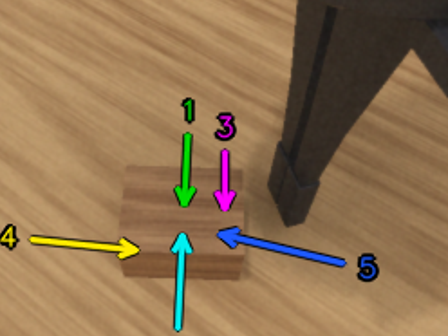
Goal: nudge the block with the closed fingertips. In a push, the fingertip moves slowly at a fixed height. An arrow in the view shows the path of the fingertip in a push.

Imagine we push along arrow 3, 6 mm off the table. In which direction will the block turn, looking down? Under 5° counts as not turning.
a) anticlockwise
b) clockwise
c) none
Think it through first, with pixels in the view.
The push goes from (225, 152) to (224, 207).
In the view, it goes mostly down.
The center of mass is at (182, 223). Projected to the push's height, it's at (183, 230).
The push's line passes right of the center of mass.
Pushing down, right of the center of mass, turns it clockwise.
Answer: b
